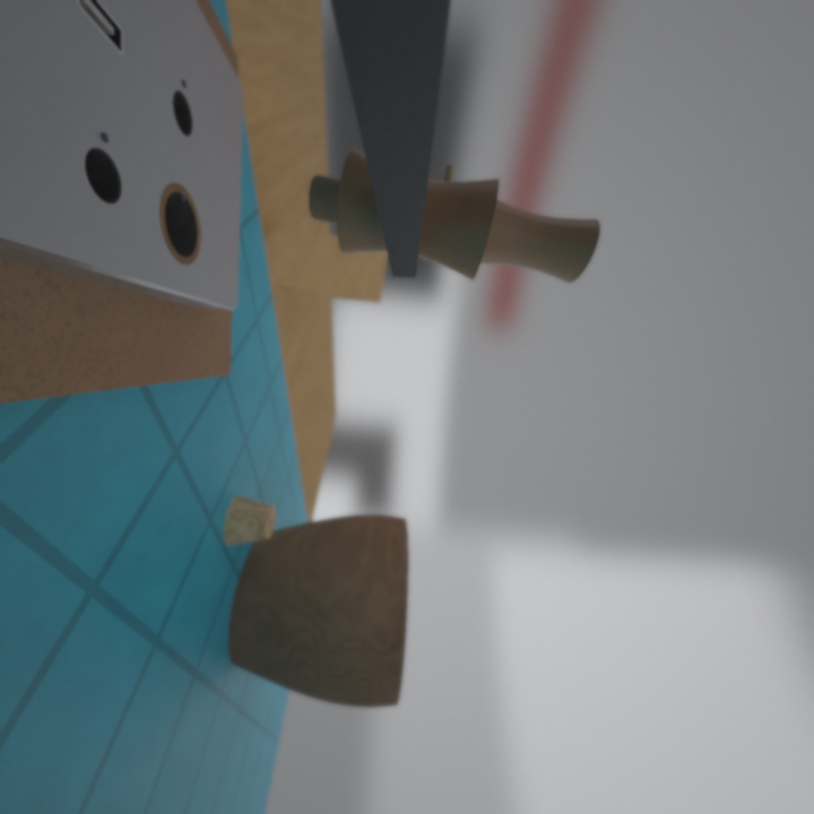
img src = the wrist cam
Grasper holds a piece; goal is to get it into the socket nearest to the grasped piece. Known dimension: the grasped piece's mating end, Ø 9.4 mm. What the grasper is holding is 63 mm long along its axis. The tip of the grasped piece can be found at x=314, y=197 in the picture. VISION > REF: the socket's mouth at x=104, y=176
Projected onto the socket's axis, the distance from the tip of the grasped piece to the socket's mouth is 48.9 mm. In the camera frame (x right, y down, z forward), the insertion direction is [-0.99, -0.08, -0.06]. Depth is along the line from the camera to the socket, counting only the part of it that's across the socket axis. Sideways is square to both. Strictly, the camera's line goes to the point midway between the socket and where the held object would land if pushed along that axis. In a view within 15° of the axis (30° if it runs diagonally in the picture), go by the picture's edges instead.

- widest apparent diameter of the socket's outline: 55 px
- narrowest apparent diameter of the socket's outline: 29 px

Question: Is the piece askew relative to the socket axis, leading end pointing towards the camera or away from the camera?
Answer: away

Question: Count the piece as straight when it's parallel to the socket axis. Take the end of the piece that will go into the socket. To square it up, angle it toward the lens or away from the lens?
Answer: Toward the lens

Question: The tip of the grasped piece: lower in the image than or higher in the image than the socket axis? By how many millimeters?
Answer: higher, 0.7 mm

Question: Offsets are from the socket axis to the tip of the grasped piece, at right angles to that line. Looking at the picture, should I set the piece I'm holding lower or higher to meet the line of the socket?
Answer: lower
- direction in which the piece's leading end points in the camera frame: [-0.98, -0.20, 0.00]
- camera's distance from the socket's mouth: 12.3 cm

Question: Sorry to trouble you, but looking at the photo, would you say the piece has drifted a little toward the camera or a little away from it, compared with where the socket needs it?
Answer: toward

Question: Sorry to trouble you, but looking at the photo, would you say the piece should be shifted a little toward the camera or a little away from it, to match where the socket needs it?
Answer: away
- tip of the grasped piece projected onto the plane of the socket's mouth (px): x=94, y=171
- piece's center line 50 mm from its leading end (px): x=525, y=240

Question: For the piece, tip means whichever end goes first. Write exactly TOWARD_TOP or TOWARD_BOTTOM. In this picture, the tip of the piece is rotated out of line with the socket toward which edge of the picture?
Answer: TOWARD_TOP

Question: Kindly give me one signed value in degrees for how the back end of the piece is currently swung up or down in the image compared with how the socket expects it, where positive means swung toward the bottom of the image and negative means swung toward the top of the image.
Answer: +5°
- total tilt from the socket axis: 8°
